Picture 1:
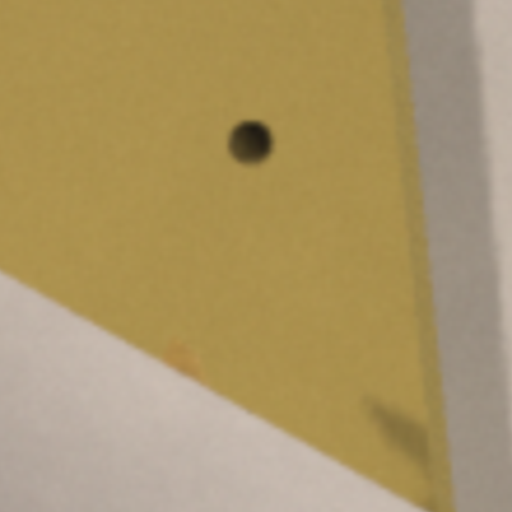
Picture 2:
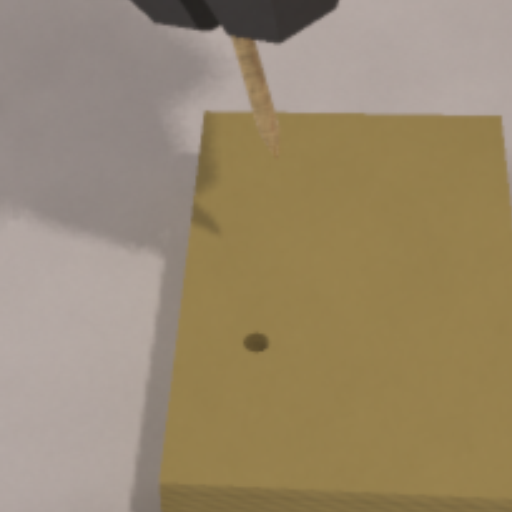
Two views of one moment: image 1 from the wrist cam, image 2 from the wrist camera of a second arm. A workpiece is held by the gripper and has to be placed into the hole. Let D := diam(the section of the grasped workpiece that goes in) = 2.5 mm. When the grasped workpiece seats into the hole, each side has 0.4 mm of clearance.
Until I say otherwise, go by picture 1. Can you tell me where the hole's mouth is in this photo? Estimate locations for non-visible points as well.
(250, 143)

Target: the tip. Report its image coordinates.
(174, 340)

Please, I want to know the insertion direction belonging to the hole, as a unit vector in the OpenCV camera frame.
[0.32, -0.34, 0.88]

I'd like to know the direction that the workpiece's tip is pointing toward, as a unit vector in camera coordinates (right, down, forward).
[0.02, -0.50, 0.87]

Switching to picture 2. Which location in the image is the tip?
(277, 158)

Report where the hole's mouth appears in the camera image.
(256, 342)

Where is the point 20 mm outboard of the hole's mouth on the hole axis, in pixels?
(255, 224)

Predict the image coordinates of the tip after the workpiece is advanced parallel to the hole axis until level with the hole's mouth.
(276, 294)

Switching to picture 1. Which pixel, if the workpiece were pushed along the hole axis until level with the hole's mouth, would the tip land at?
(236, 265)

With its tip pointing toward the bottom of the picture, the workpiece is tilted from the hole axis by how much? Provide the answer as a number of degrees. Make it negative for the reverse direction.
-9

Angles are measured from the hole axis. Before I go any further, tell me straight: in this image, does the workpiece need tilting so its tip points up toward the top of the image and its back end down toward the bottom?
No

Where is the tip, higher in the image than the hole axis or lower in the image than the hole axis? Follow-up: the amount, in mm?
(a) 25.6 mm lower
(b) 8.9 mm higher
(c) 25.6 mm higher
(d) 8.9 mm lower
d

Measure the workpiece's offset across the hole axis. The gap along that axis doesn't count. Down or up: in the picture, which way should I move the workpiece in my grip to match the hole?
up

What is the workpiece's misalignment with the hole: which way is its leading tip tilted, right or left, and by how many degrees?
Left, 17 degrees

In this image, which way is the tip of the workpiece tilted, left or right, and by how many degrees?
Left, 17 degrees

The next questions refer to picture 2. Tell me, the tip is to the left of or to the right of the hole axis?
right

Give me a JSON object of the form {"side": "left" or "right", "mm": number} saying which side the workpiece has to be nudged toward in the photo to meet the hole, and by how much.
{"side": "left", "mm": 2.6}
